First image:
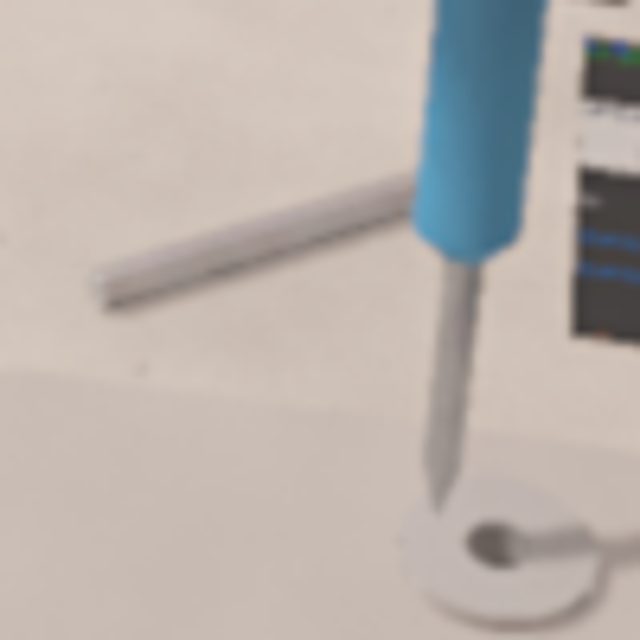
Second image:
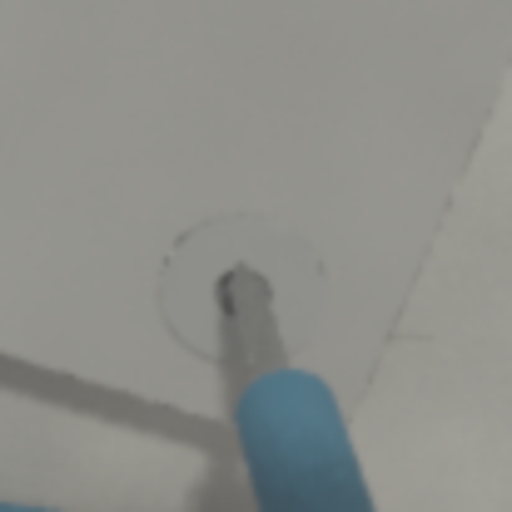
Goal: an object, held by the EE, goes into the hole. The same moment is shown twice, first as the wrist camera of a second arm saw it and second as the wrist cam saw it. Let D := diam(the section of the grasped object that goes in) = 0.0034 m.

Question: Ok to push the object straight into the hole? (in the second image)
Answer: Not yet. Swing the object's rear end 13 degrees left, pivoting on its tip. Shift the object 0.9 mm right and 6.2 mm farther from the camera. Then slide it straight in.
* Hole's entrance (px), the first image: (499, 545)
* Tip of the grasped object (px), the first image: (436, 514)
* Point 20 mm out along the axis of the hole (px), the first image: (536, 373)
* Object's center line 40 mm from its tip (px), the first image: (483, 76)
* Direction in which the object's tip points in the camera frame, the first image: [-0.07, 0.87, 0.49]
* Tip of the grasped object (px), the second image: (238, 261)
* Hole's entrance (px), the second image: (242, 294)
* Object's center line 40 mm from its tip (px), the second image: (314, 503)
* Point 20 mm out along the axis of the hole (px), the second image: (226, 398)
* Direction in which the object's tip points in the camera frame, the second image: [-0.22, -0.54, 0.82]
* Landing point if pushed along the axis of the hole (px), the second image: (242, 240)
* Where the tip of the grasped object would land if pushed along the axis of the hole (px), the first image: (429, 552)

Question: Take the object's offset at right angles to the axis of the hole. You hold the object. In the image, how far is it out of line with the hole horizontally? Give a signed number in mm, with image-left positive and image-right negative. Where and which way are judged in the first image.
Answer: +5.7 mm

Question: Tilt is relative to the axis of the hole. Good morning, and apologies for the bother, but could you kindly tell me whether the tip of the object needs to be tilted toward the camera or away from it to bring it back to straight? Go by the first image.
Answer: Away

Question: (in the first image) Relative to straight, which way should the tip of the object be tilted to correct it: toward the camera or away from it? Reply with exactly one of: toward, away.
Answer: away
